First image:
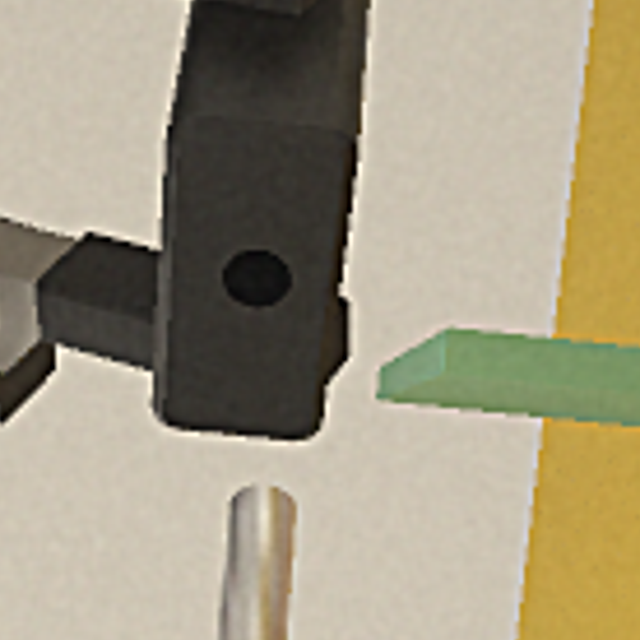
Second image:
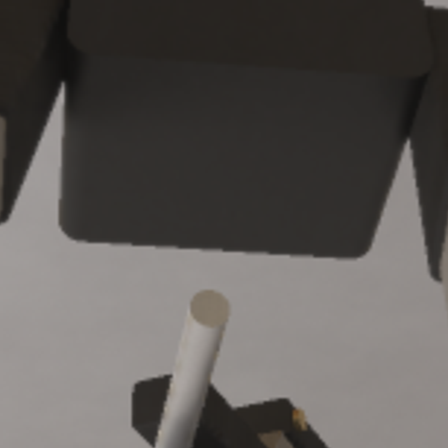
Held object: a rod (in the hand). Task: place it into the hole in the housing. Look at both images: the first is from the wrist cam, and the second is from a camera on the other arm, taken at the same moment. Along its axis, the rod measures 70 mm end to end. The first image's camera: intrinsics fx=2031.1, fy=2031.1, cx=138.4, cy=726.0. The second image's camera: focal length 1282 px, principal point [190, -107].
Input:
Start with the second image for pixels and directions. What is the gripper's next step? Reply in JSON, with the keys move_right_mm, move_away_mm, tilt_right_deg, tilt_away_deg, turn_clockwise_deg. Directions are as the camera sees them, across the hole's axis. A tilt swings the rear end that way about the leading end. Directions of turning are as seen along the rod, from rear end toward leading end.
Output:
{"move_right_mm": 0.0, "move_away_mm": -3.2, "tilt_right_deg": 2, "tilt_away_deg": -1, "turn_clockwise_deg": 0}
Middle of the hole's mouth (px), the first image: [256, 278]
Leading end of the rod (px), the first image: [262, 509]
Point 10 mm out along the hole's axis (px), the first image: [249, 338]
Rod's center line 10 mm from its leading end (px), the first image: [256, 588]
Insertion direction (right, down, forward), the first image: [0.11, -0.75, 0.65]
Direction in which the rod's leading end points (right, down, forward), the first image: [0.10, -0.77, 0.63]
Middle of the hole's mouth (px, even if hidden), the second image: [233, 189]
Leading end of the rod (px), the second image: [210, 308]
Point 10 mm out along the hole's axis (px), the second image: [225, 231]
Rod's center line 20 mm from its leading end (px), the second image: [193, 370]
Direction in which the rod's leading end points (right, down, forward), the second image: [0.13, -0.73, -0.67]
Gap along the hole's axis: 35 mm
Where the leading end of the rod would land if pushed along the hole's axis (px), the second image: [237, 170]
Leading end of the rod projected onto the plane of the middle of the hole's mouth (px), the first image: [287, 277]
